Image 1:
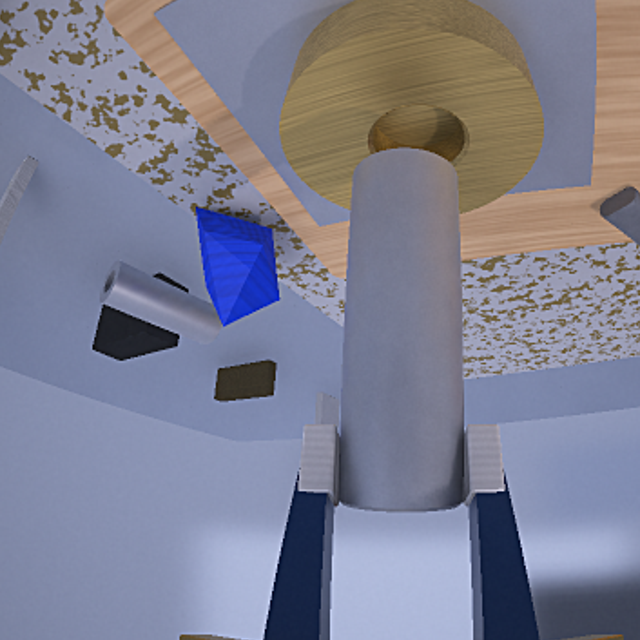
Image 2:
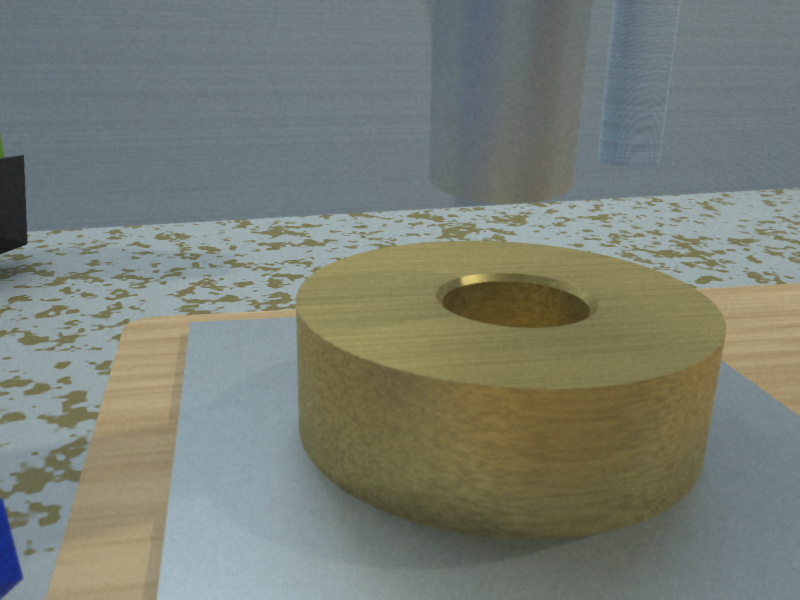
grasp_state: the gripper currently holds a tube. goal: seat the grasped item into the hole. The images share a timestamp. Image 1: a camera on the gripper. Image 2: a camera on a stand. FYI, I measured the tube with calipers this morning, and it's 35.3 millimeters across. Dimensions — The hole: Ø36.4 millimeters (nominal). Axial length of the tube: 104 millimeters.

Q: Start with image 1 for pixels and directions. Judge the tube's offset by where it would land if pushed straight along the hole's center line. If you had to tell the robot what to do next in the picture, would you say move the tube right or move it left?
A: I'd say move it right.
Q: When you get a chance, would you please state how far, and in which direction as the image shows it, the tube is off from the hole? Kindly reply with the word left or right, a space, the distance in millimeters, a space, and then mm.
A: left 5 mm
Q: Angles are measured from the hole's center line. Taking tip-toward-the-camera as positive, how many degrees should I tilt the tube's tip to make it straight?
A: -8 degrees
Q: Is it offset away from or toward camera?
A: Toward
